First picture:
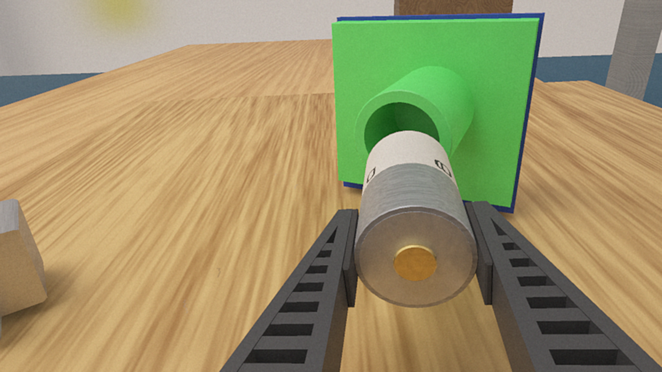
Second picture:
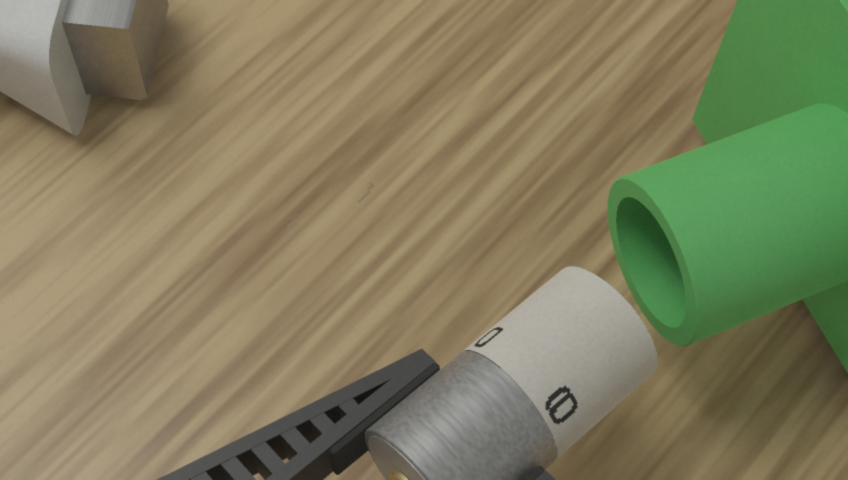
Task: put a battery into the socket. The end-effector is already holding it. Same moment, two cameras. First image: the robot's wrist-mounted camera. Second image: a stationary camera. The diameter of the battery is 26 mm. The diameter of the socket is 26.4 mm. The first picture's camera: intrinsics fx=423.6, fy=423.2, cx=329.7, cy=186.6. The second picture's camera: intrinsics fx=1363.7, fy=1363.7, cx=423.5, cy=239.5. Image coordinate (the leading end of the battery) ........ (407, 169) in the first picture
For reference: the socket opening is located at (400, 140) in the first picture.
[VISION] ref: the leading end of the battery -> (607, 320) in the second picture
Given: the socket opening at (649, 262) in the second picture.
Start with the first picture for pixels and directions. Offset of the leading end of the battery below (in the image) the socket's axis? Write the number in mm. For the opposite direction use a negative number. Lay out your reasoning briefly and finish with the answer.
Tip at (407, 169), socket at (400, 140)
Gap along the axis ≈ 11.0 mm
Pushed straight in, it lands at (416, 157)
Its miss has a component of 14.3 px down in the image
Scale that way ≈ 2.77 px/mm
Offset = 14.3 / 2.77 = 5.2 mm
Answer: +5.2
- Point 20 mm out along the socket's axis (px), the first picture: (380, 161)
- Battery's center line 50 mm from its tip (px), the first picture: (414, 260)
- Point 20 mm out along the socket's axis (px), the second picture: (555, 299)
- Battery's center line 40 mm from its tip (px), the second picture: (452, 453)
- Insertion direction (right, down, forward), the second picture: [0.92, -0.34, 0.21]
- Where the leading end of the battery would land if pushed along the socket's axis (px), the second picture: (658, 300)
